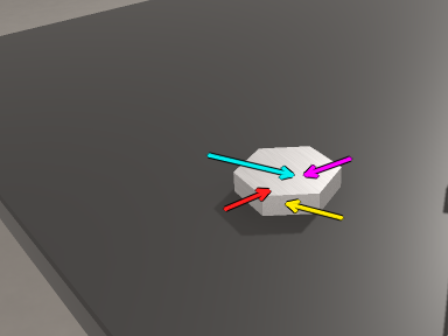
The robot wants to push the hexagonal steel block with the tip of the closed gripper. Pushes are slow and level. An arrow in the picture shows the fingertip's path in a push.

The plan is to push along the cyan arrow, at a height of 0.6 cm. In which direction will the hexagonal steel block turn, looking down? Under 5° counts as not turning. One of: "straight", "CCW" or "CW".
CW
